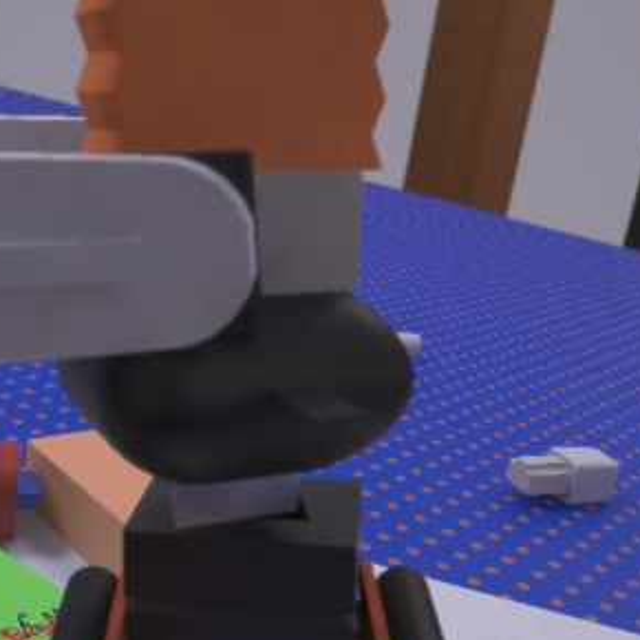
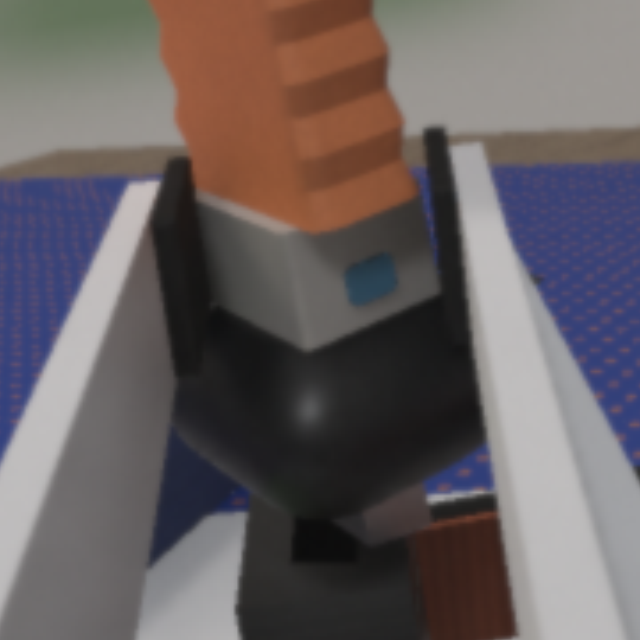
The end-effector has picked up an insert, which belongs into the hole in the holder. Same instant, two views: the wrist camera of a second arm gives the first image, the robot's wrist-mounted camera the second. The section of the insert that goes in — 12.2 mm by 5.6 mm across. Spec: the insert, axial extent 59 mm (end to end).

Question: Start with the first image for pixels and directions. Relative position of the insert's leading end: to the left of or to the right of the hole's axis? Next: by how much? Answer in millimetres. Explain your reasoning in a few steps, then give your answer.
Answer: Tip at [226, 508], hole at [249, 504]
Gap along the axis ≈ 1.4 mm
Pushed straight in, it lands at [226, 522]
Its miss has a component of 22.3 px to the left
Scale that way ≈ 10.35 px/mm
Offset = 22.3 / 10.35 = 2.2 mm
Answer: 2.2 mm left
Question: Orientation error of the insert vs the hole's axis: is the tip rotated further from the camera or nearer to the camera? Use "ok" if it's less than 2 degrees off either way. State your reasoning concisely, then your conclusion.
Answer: Tip at [226, 508]
30 mm back along its center line: [231, 186]
If it were straight, that would be at [227, 188]
The difference has a component of 2.4 px further from the camera
At about 1.53 px/mm, that's 2.4 / 1.53 = 1.6 mm
Its back end leans asin(1.6 / 30) = 3° that way, so its tip points nearer to the camera
Answer: Nearer
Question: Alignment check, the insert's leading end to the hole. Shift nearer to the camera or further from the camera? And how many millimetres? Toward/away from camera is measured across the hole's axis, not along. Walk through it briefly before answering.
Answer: The first image: tip at [226, 508], hole at [249, 504]
The second image: tip at [371, 517], hole at [324, 530]
Let g be the gap along the axis, d the offset away from the first image's camera, and s the offset to the right in the first image
s ≈ -2.2 mm
In the first image it looks -0.4 mm out along the axis: 0.91 g + 0.42 d = -0.4
In the second image it looks 4.3 mm across the axis (right is positive): -1.0 d - 0.05 s = 4.3
Solving: g = 1.5 mm, d = -4.2 mm
Answer: 4.2 mm further
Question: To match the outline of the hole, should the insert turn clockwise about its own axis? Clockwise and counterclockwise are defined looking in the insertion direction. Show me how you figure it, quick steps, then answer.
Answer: Across its tip, its midline runs from [170, 516] to [280, 501]
Matched to the hole, that would run from [168, 504] to [285, 513]
So it's rolled about 31° anticlockwise
Answer: Yes
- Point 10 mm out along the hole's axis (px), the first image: [249, 408]
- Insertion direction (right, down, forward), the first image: [-0.01, 0.96, 0.28]
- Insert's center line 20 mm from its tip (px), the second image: [325, 311]
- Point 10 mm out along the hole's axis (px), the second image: [308, 429]
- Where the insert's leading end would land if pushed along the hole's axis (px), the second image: [373, 531]
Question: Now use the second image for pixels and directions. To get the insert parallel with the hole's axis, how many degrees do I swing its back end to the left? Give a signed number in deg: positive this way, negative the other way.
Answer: -3
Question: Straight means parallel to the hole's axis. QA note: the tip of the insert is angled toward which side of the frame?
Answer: Right
